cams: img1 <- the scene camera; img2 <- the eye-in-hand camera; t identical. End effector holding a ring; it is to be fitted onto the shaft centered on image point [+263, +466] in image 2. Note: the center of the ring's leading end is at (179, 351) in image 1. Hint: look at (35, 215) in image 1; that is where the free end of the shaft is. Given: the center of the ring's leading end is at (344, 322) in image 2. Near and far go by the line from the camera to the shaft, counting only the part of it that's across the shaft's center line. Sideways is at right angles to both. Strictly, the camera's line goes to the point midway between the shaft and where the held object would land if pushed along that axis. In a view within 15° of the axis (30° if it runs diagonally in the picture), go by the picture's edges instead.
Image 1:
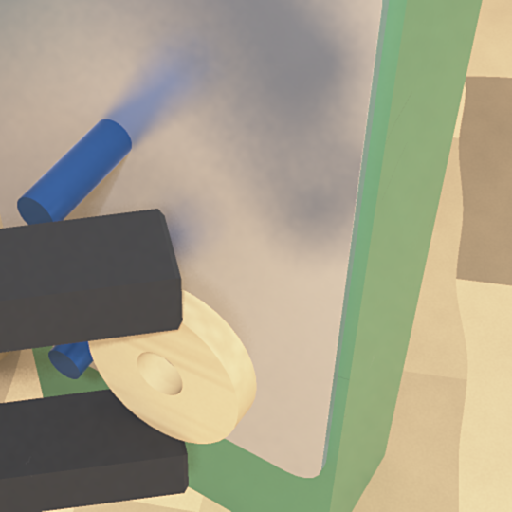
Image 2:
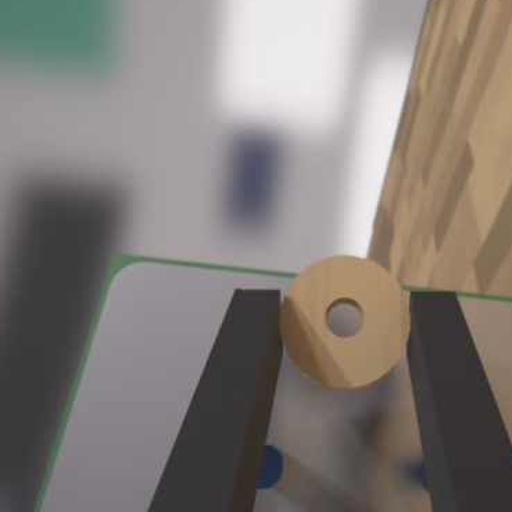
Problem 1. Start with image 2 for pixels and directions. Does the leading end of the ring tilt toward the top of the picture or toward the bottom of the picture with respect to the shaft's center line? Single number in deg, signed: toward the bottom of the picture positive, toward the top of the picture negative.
0
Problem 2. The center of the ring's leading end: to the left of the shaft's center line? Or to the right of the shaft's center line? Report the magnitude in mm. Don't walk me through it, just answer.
20 mm right
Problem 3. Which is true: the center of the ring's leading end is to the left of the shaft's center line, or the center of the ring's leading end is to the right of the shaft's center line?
Right
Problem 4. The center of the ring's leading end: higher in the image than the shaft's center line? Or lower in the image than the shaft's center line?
Higher
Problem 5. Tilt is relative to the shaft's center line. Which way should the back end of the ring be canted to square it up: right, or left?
It should be canted right.
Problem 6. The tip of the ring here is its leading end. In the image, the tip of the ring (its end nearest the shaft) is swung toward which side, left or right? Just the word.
right
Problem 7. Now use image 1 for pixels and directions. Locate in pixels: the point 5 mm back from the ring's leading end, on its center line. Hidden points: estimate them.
(165, 367)
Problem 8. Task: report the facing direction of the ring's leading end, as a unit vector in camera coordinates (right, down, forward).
[0.61, -0.53, 0.59]
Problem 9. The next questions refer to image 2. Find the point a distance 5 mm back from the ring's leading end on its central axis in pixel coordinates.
(344, 319)
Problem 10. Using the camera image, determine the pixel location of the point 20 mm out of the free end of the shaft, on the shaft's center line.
(260, 472)
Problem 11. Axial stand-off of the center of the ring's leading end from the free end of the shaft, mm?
3 mm
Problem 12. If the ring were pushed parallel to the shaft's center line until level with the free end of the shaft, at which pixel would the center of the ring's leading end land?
(343, 325)
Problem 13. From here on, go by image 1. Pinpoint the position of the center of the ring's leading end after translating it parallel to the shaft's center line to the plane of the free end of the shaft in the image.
(187, 340)
